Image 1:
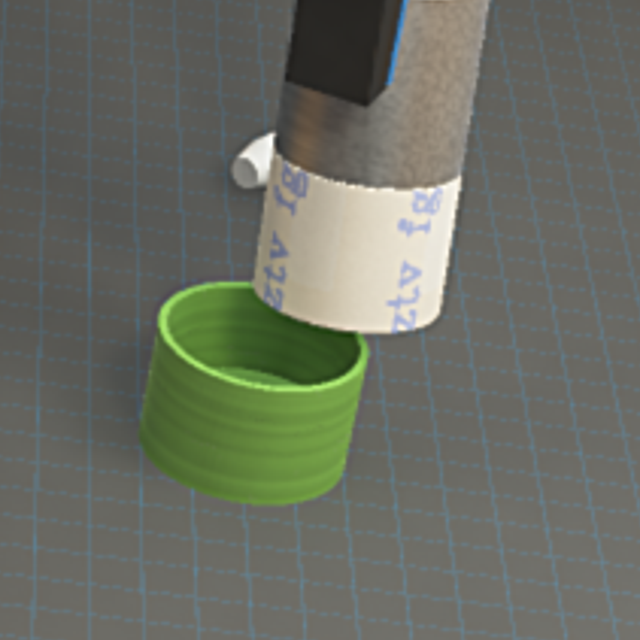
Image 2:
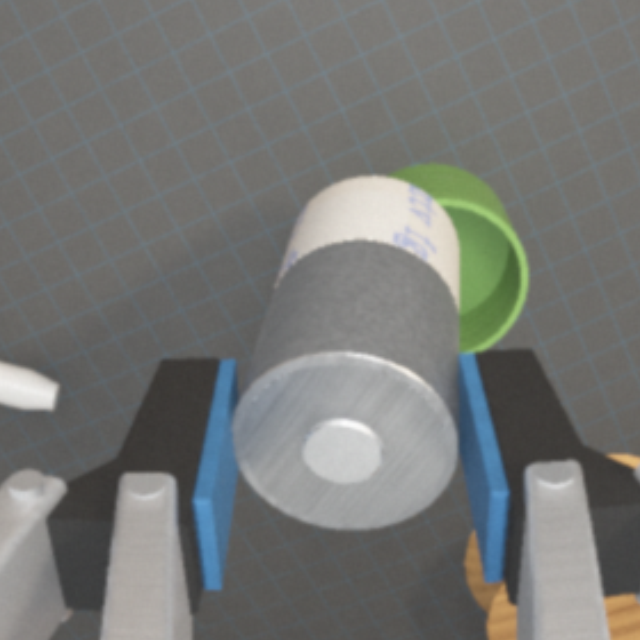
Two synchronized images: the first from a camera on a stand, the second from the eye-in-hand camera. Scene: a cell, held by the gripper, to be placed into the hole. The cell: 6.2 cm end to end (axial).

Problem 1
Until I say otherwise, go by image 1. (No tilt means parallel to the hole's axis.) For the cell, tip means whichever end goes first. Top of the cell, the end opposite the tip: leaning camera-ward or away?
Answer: Away

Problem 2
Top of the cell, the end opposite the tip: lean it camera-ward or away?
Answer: Camera-ward

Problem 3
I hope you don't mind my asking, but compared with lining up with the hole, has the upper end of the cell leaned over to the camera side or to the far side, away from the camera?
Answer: Far side

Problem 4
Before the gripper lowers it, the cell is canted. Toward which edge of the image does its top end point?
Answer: Left

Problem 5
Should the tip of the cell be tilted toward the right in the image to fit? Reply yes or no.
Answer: no

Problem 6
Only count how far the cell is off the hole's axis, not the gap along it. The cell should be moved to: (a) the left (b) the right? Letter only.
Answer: a

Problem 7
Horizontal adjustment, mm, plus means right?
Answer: -12.8 mm

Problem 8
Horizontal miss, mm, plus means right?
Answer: 12.8 mm

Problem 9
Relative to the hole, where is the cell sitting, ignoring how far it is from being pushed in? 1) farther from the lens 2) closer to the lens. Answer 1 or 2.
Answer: 1

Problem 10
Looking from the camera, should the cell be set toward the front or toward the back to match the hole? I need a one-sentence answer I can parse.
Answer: It should be set toward the front.

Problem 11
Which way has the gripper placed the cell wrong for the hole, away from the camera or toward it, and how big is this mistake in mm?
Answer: Away from the camera, 10.1 mm.
